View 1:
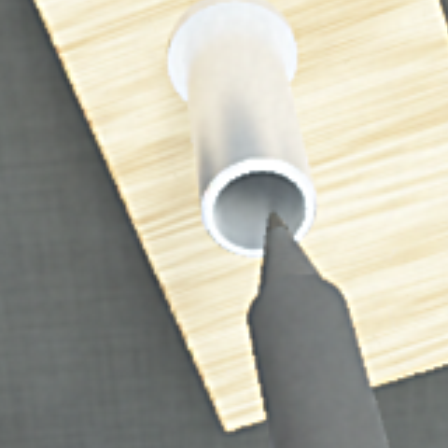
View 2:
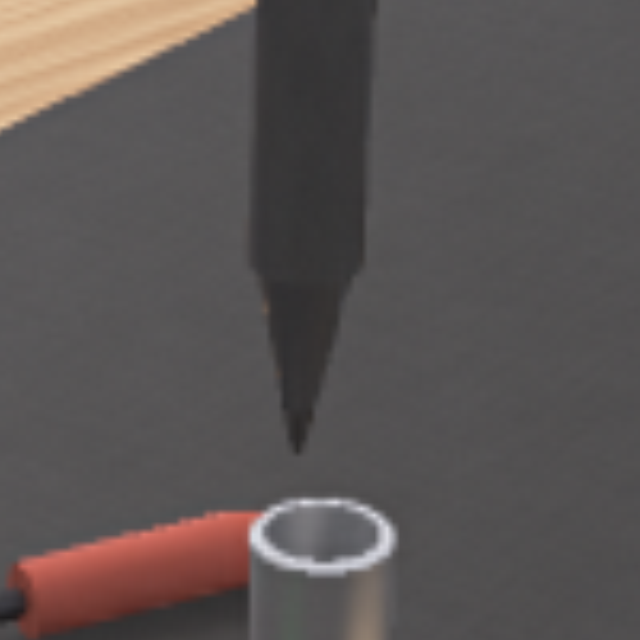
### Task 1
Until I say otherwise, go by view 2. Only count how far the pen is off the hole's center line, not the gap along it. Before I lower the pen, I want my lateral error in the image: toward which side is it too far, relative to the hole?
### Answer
The left.

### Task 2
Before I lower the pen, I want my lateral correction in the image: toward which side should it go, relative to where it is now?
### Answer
The right.

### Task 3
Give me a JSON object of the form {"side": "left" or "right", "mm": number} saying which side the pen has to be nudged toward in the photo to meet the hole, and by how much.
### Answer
{"side": "right", "mm": 2.5}

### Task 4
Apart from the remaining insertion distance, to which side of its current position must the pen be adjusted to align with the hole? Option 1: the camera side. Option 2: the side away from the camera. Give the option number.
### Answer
1

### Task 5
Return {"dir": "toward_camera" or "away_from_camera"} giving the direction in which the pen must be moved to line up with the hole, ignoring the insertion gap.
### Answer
{"dir": "toward_camera"}
